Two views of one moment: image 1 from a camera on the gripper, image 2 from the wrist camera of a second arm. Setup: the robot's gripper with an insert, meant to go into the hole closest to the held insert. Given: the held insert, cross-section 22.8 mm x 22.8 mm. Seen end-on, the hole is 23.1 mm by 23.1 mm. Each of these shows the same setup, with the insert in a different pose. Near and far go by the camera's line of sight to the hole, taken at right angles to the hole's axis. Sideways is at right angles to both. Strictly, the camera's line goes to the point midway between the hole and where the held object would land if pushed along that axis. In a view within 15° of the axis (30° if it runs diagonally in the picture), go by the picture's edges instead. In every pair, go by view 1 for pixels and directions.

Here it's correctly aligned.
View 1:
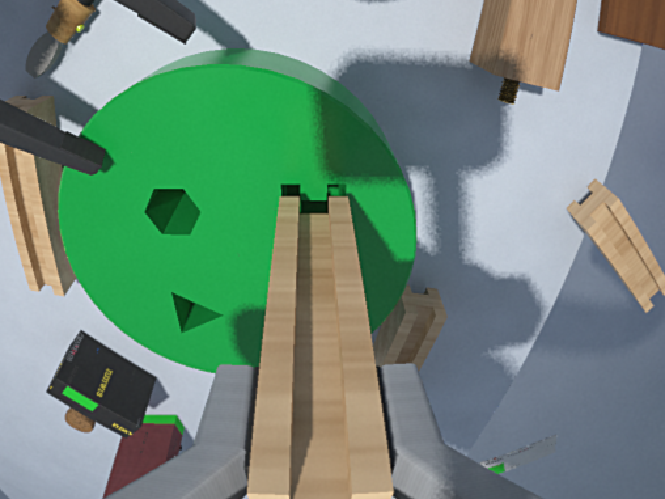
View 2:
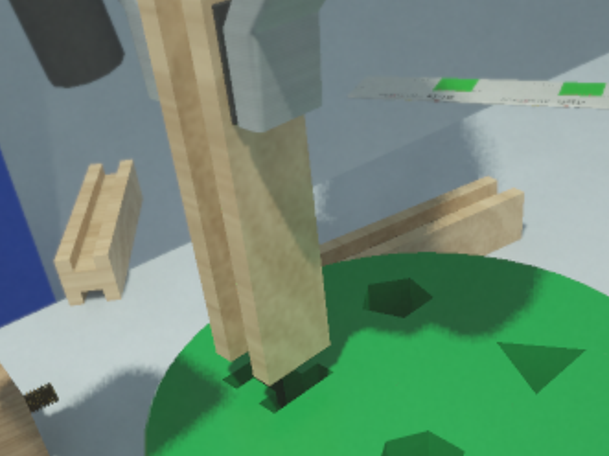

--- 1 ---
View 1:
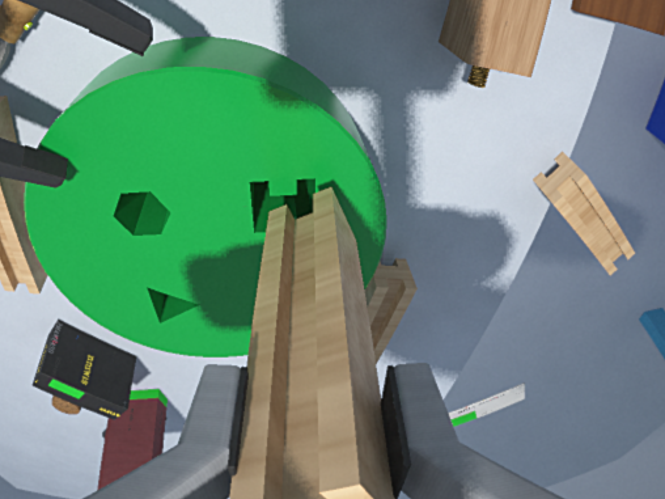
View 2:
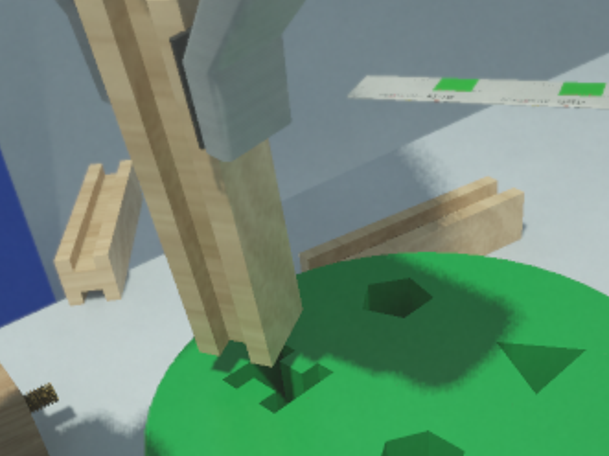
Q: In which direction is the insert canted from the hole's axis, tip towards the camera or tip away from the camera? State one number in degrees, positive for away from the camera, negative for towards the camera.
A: 8.7
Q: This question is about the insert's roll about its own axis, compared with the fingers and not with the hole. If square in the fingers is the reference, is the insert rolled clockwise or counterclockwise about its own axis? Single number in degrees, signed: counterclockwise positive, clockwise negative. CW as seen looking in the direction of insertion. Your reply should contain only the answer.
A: 23.9
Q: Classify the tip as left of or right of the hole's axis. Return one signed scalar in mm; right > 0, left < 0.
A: 9.6
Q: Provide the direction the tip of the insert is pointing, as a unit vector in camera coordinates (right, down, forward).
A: [-0.01, -0.47, 0.88]

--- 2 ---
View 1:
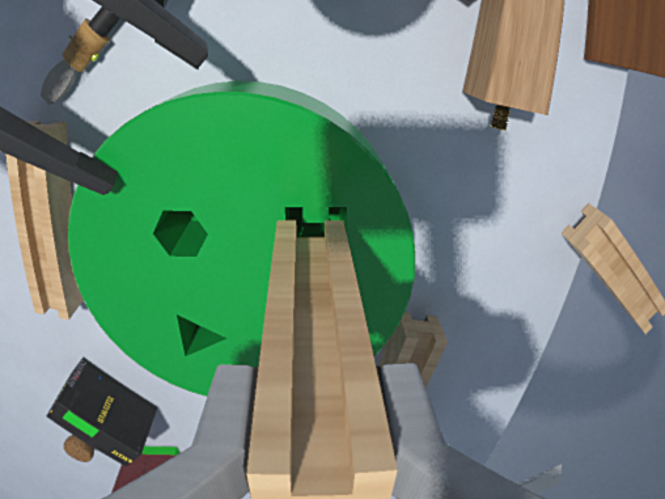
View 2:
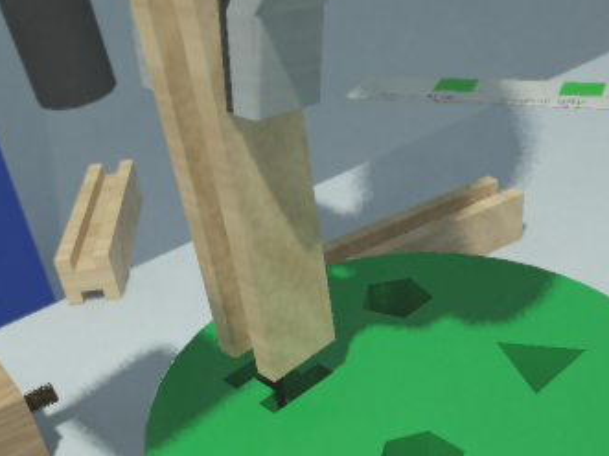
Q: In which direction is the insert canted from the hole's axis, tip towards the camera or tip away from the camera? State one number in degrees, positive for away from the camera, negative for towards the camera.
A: 1.5
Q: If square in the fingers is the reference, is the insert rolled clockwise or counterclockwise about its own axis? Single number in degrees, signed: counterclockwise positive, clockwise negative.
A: 0.0
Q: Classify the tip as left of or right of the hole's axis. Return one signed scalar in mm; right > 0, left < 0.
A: -2.2
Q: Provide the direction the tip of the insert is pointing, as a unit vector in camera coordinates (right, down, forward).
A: [-0.02, -0.35, 0.94]

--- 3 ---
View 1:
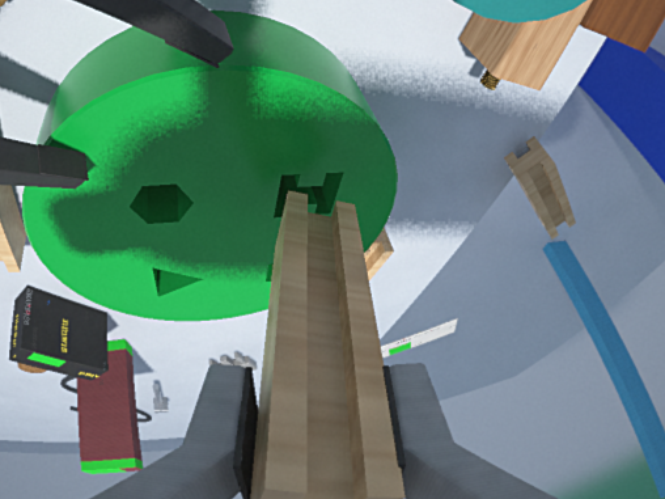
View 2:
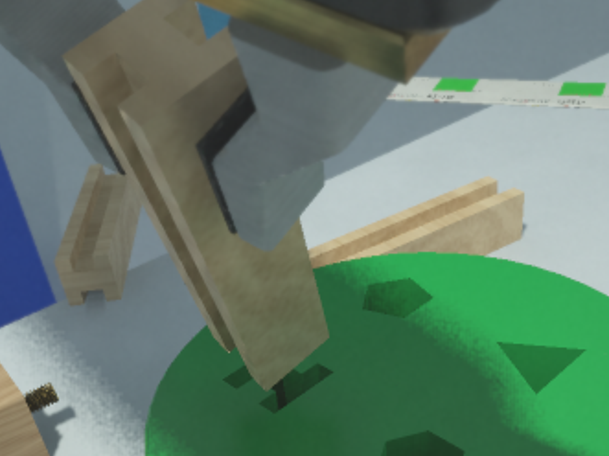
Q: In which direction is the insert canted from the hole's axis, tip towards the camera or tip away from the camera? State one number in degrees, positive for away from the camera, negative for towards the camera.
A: 24.7
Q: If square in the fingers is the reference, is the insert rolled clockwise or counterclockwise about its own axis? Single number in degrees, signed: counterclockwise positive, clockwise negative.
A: -13.3
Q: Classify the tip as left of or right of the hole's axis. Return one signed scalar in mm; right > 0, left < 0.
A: -1.2
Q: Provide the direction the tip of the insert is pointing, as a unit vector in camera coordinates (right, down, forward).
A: [-0.01, -0.47, 0.88]

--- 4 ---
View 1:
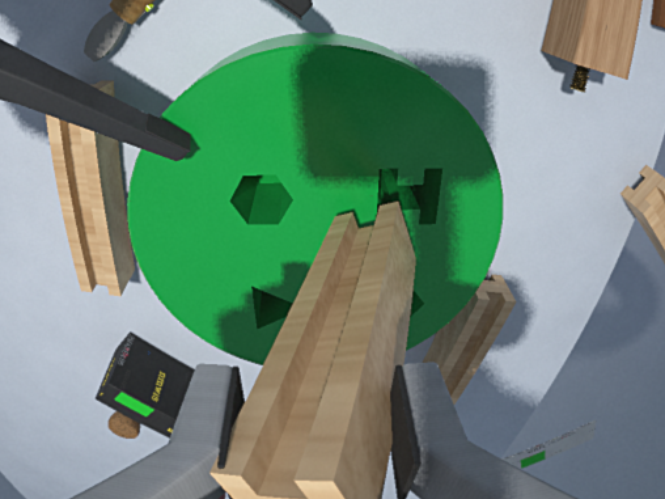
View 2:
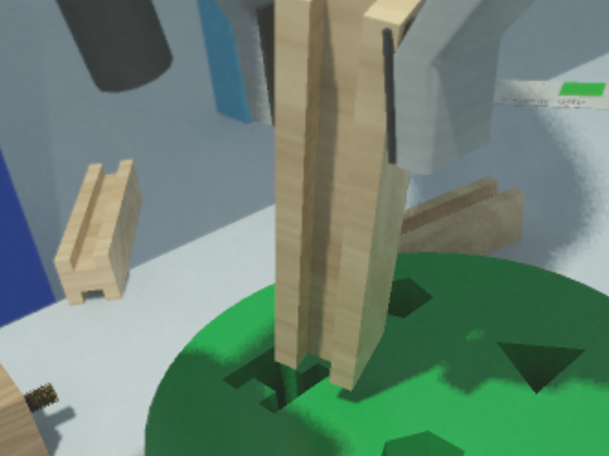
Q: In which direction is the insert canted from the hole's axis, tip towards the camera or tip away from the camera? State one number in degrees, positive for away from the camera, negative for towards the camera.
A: 8.3
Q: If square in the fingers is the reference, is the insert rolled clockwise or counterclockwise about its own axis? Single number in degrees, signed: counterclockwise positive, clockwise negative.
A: 21.4
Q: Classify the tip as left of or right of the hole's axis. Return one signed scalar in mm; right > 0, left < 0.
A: -15.7
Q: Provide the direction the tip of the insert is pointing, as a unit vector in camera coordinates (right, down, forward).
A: [0.25, -0.41, 0.87]
